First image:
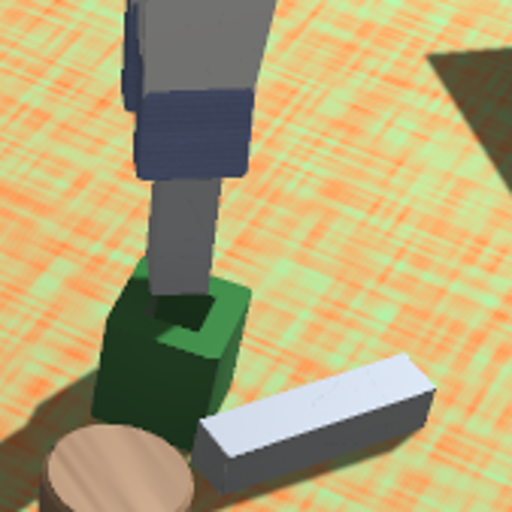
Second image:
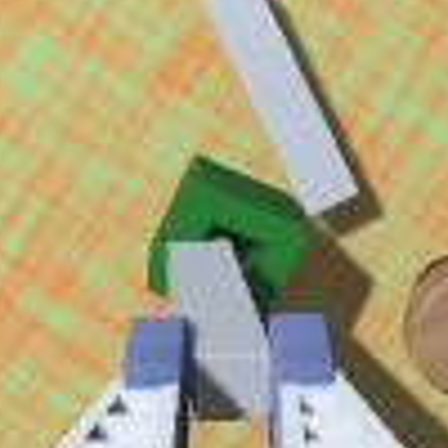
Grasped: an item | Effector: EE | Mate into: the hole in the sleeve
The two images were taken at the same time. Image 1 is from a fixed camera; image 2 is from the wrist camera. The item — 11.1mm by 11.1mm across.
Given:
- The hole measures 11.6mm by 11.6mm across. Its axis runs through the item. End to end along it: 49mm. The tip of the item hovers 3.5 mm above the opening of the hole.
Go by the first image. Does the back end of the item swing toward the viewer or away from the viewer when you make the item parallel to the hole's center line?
Away
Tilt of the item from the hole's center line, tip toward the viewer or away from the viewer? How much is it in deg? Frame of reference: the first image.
Away, 6.1°
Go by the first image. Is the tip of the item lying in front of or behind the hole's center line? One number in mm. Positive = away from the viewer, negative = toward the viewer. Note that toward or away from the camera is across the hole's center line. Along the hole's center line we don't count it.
5.1
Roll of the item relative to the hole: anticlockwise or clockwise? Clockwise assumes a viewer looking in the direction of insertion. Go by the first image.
Anticlockwise
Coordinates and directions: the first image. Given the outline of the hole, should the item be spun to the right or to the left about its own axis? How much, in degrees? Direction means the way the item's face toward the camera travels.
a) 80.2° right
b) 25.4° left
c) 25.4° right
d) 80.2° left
b
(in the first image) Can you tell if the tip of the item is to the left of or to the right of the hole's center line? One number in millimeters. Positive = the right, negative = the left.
-1.8
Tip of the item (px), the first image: [176, 274]
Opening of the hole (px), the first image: [179, 306]
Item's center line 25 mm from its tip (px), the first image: [186, 185]
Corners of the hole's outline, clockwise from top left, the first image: [161, 279], [217, 297], [198, 333], [142, 314]
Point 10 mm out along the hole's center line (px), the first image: [187, 268]
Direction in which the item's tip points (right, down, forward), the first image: [0.06, 0.66, 0.75]
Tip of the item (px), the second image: [198, 268]
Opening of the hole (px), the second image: [227, 260]
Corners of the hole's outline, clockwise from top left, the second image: [211, 221], [268, 245], [242, 298], [185, 274]
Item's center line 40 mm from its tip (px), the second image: [226, 362]
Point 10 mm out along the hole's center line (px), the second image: [229, 276]
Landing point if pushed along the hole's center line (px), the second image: [198, 263]
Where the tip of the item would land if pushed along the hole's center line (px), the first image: [174, 287]
